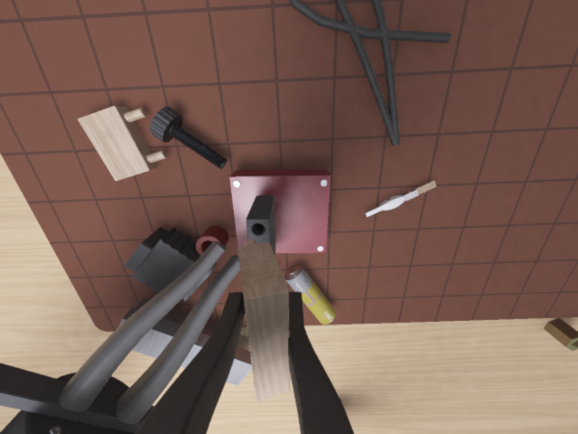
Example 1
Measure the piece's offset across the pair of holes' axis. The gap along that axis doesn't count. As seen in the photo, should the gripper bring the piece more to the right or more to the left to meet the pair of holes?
It should bring it more to the right.
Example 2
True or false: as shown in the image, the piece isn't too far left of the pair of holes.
False
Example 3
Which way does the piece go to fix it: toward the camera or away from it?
Away from the camera, 5 mm.
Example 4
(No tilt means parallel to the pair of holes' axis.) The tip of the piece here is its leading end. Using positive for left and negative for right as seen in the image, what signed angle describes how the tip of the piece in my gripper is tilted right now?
15°
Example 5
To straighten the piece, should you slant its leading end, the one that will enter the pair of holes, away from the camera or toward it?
toward
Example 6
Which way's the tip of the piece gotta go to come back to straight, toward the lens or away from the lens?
Toward
